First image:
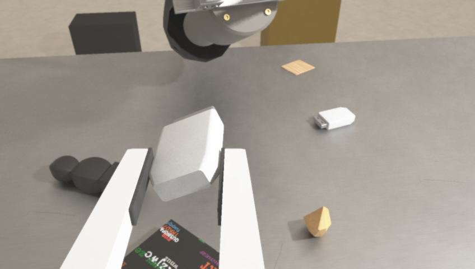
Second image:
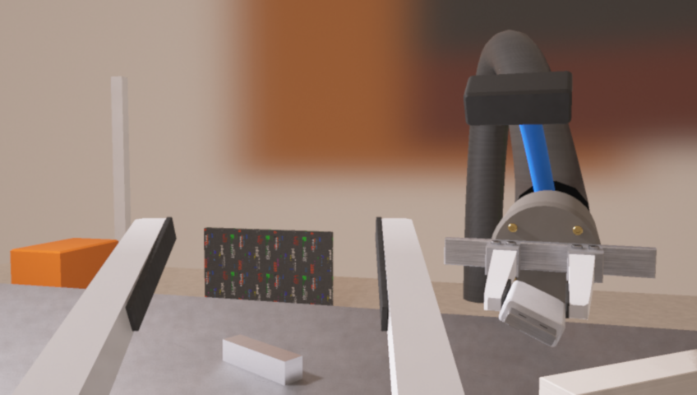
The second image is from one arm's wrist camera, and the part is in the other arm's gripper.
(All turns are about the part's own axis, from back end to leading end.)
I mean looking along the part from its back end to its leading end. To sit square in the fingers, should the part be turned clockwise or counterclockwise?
Clockwise

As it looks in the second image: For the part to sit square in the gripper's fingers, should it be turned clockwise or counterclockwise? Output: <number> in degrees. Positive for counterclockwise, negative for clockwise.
+23.4

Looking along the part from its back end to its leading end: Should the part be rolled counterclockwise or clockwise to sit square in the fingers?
Clockwise

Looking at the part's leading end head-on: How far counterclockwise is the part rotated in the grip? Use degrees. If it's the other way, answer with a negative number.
-23.4
